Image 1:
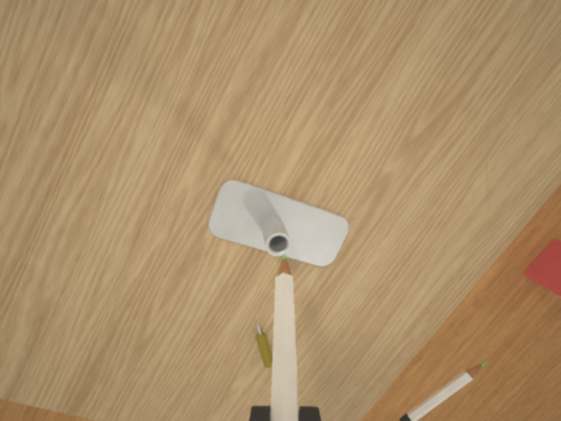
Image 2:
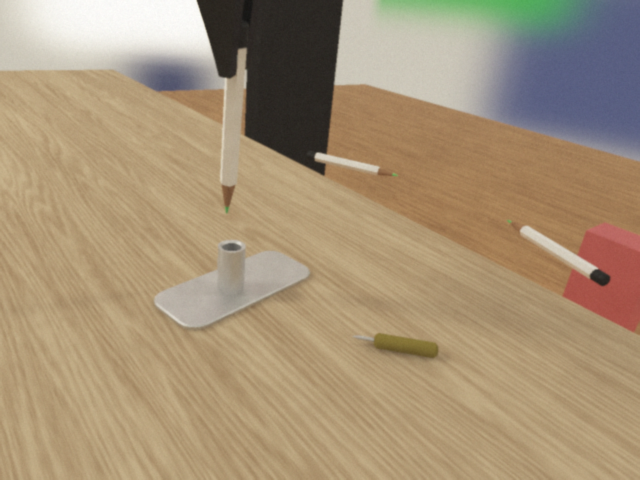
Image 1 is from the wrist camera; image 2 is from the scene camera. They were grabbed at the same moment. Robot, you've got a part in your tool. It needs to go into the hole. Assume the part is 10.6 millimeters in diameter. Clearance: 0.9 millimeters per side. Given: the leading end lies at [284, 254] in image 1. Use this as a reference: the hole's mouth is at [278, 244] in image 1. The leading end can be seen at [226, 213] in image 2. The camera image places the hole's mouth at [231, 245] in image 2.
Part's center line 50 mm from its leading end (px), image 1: [284, 318]
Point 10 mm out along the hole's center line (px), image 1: [281, 251]
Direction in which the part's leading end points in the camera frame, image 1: [0.01, -0.47, 0.88]
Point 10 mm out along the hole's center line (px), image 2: [232, 232]
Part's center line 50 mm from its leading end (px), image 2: [230, 142]
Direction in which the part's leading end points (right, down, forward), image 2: [-0.16, 0.78, 0.60]
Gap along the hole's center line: 22.2 mm
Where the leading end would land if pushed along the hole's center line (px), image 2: [226, 244]
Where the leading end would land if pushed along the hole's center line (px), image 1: [278, 239]
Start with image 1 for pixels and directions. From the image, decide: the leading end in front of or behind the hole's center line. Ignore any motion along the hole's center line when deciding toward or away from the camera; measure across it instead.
In front
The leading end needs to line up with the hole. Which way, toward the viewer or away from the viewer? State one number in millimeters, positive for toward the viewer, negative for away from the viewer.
-4.1
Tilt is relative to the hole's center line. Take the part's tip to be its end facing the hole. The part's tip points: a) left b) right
b
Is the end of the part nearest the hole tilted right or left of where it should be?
right
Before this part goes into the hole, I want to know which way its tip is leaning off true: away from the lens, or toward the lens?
Toward the lens
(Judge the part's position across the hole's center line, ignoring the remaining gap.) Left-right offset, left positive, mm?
-1.4 mm
